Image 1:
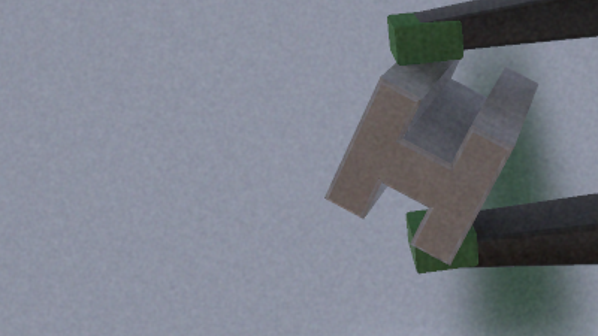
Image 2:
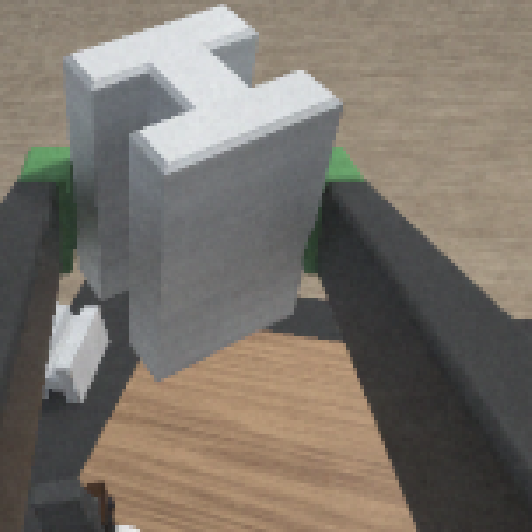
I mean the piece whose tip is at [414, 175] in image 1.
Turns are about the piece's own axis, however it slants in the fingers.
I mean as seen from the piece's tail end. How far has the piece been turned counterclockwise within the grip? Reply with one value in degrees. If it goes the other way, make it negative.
30

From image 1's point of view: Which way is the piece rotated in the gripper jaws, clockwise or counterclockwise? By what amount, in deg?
Clockwise, 30°

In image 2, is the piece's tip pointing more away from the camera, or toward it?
Away
